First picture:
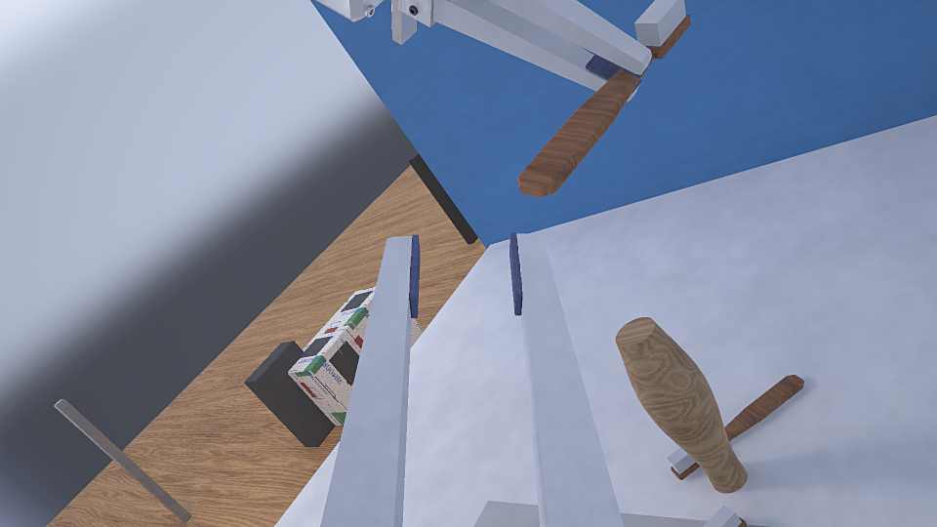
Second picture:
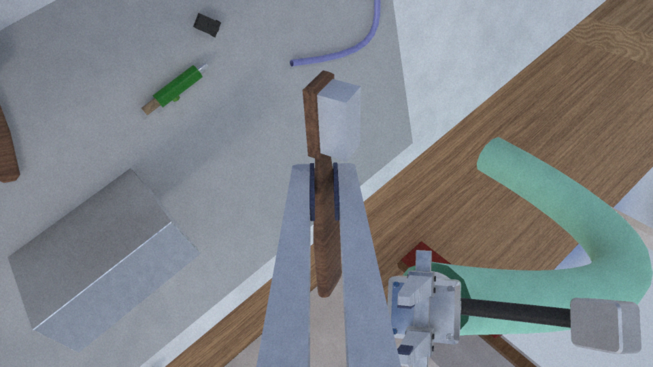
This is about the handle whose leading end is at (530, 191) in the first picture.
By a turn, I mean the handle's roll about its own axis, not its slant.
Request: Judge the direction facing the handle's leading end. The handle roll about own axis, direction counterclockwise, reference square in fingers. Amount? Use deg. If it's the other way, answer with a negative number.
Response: 30
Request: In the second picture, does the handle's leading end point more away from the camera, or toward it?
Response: Away
